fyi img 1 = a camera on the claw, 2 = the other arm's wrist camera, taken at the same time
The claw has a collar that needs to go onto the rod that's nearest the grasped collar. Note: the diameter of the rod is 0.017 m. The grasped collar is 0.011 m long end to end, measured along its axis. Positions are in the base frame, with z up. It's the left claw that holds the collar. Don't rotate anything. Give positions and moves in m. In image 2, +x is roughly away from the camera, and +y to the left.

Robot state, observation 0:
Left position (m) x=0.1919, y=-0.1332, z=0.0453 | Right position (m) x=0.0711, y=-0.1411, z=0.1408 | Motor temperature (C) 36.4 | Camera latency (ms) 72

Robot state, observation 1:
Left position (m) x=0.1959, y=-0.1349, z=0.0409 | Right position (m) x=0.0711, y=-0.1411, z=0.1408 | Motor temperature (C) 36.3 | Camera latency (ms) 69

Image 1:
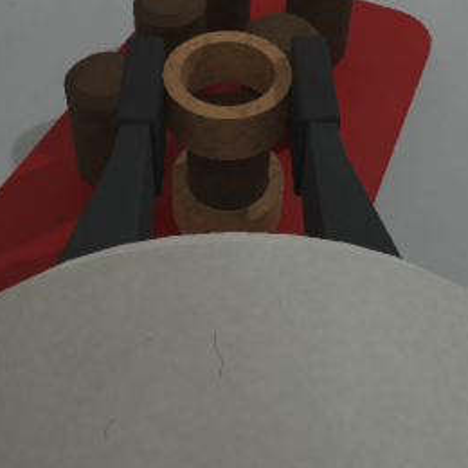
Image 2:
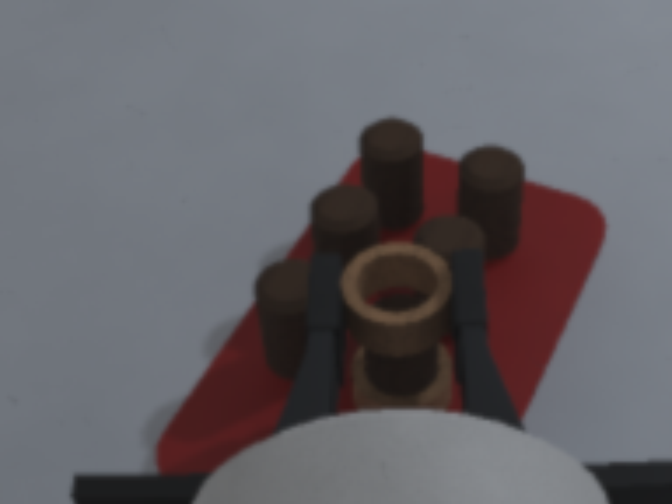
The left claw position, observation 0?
x=0.1919, y=-0.1332, z=0.0453
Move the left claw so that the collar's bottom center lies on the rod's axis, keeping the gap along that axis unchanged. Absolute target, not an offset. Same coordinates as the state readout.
x=0.1974, y=-0.1351, z=0.0409
